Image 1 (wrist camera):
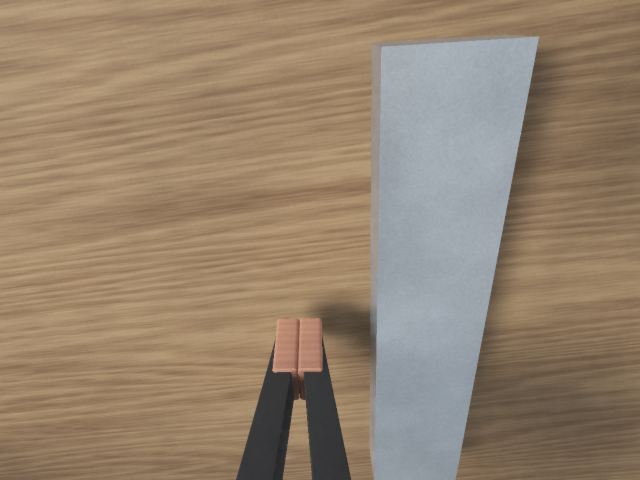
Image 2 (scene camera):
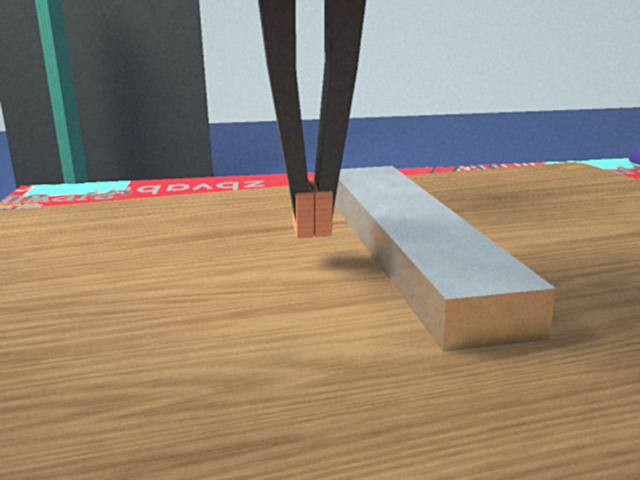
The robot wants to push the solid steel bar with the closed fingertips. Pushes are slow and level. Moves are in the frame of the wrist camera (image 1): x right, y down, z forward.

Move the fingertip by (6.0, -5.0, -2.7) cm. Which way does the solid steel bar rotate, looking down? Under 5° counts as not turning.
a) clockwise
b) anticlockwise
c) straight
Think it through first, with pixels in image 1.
The push goes from (300, 333) to (483, 196).
In image 1, it goes mostly right.
The center of mass is at (423, 316). Projected to the push's height, it's at (427, 325).
The push's line passes above the center of mass.
Pushing right, above the center of mass, turns it clockwise.
Answer: a

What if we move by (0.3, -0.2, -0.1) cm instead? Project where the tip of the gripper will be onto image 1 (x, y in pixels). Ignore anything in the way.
(307, 329)

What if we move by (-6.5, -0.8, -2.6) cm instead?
(95, 327)

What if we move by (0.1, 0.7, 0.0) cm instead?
(304, 351)
